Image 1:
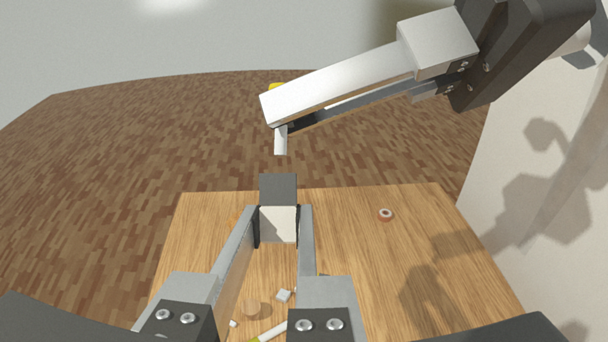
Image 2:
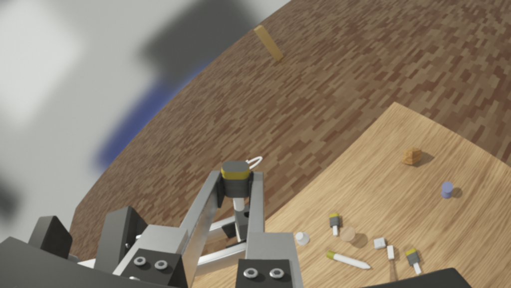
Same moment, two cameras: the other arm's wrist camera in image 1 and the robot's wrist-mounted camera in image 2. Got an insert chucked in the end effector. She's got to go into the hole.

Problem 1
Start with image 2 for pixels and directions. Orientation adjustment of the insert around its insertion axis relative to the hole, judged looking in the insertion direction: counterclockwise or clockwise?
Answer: counterclockwise

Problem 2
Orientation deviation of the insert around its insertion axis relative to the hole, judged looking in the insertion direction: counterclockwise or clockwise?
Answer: clockwise

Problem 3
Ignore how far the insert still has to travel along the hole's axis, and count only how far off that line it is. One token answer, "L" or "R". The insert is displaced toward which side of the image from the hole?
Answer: L

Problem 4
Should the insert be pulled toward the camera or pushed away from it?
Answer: pushed

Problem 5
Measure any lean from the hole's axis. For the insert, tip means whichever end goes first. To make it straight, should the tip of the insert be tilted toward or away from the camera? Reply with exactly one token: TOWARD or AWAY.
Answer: TOWARD
